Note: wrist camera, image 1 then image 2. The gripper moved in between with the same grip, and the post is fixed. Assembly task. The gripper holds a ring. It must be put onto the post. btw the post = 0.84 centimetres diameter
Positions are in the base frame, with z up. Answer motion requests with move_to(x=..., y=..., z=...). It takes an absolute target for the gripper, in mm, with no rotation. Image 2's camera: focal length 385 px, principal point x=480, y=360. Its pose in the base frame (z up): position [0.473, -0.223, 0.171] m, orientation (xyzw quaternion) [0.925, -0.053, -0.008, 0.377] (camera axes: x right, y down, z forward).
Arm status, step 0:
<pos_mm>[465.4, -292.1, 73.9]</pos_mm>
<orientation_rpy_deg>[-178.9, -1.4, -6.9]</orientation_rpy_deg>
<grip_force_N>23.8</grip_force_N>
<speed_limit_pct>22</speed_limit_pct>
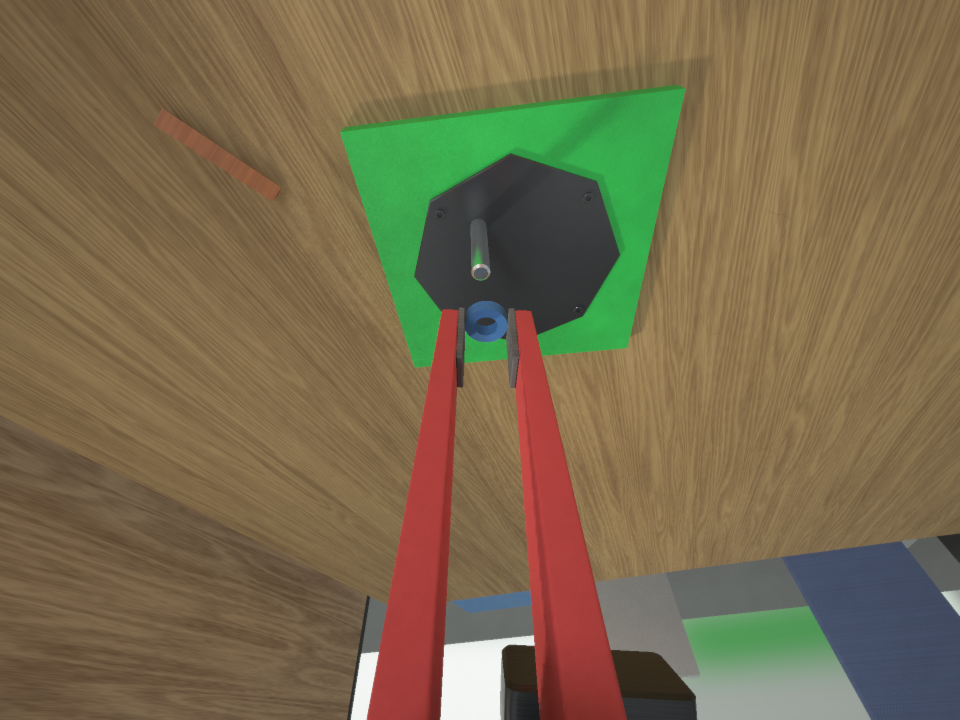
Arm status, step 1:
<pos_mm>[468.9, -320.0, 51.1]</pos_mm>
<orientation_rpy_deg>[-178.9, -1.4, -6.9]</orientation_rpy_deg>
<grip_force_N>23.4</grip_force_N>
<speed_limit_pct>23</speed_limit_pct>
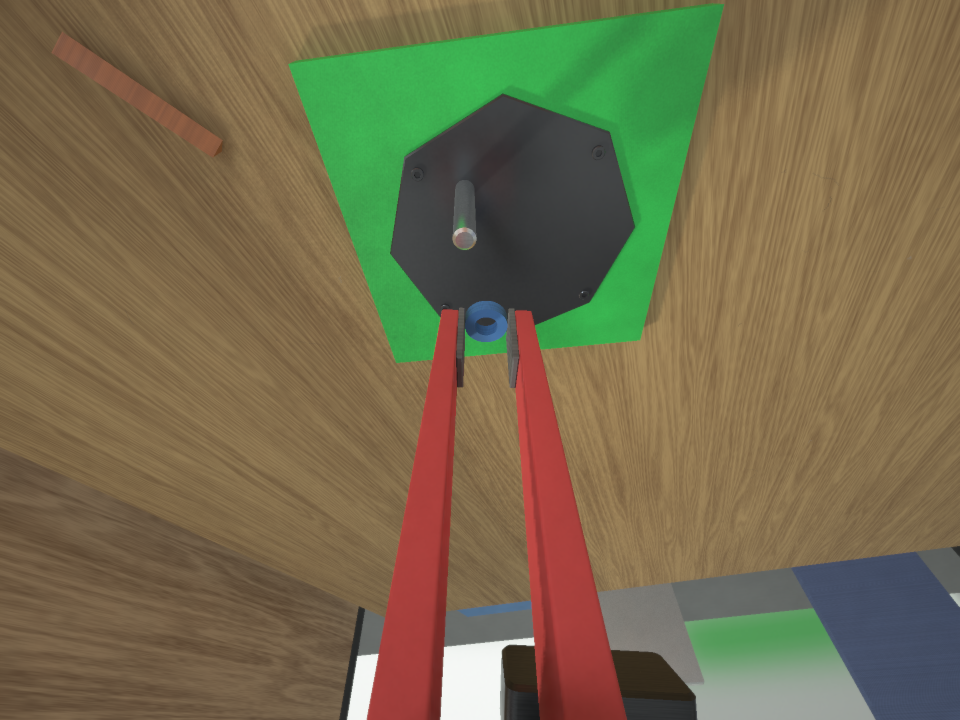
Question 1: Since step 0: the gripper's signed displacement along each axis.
[3.5, -27.9, -22.8]

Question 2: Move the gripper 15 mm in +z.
move_to(x=468.9, y=-320.0, z=66.1)
